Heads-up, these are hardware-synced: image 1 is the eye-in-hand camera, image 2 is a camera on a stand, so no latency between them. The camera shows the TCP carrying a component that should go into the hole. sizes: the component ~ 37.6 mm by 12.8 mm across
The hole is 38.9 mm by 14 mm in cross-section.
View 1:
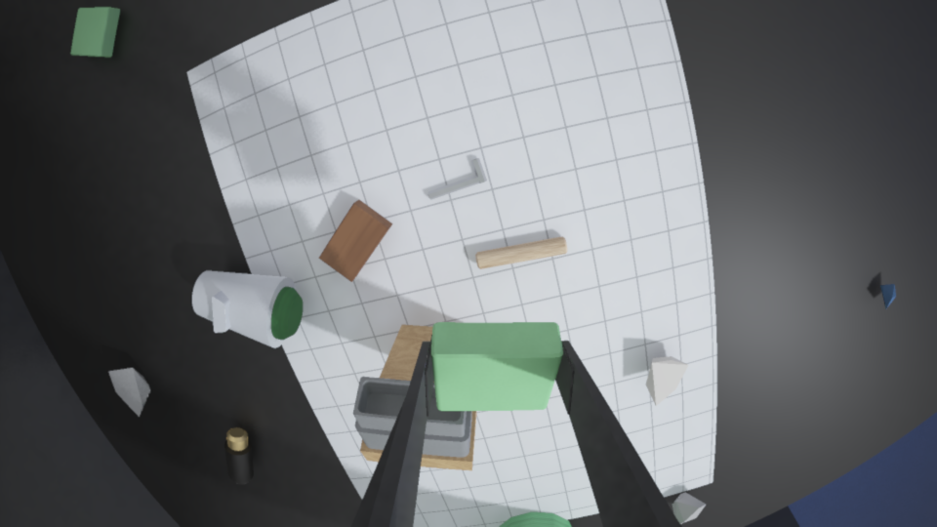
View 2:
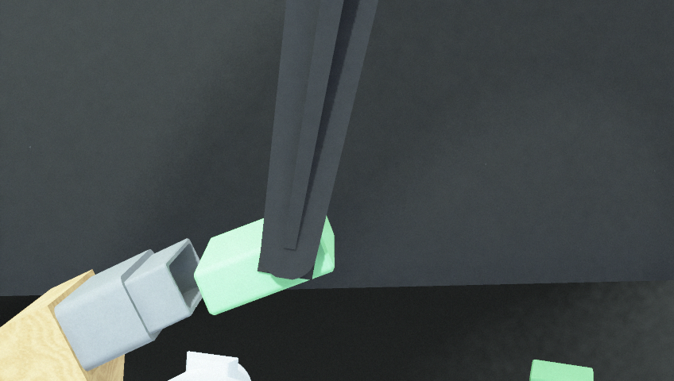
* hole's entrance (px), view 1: (409, 400)
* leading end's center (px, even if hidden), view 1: (491, 395)
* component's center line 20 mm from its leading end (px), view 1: (494, 365)
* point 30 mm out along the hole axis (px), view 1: (399, 363)
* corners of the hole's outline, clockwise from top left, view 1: (363, 379), (463, 387), (460, 421), (356, 412)
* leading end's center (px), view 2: (209, 275)
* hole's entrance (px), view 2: (189, 274)
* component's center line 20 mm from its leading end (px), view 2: (277, 250)
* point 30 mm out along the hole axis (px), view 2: (278, 232)
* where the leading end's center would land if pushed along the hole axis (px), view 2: (170, 294)
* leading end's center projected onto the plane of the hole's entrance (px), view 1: (490, 408)

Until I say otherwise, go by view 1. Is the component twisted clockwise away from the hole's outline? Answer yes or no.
No

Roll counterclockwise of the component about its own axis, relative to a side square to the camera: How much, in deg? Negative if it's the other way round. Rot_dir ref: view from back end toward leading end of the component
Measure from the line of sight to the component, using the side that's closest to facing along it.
6

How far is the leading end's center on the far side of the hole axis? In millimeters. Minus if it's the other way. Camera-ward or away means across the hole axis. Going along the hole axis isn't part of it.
-6.3

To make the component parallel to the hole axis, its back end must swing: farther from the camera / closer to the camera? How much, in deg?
5° closer

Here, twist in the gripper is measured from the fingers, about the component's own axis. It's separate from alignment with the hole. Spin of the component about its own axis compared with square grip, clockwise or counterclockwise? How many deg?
0°
